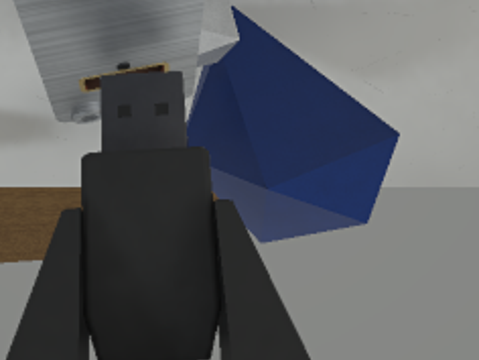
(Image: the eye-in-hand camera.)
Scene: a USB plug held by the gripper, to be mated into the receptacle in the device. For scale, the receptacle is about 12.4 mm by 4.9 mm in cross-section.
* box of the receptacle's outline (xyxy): [83, 64, 164, 90]
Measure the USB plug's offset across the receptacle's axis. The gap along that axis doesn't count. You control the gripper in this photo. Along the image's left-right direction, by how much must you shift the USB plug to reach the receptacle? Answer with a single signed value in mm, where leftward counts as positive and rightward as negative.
+2.5 mm
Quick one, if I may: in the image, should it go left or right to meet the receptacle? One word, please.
left
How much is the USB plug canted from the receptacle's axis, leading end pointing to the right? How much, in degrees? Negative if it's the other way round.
+9
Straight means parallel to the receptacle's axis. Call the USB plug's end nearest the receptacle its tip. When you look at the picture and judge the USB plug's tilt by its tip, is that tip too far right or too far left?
The tip is too far right.
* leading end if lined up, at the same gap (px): (127,93)
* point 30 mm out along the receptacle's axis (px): (164,275)
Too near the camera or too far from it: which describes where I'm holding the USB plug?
Too near the camera.
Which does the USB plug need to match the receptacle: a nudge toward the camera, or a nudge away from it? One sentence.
It needs a nudge away from the camera.
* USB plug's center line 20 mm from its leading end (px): (148,215)
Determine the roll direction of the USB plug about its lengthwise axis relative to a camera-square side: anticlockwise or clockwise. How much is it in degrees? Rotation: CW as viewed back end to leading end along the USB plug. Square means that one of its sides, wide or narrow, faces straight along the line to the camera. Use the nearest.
0 degrees
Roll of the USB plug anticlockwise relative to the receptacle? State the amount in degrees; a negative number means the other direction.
0
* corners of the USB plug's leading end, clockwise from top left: (99,74), (182,70), (181,81), (101,85)
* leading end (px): (141,77)
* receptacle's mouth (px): (124,77)
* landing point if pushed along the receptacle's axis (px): (138,61)
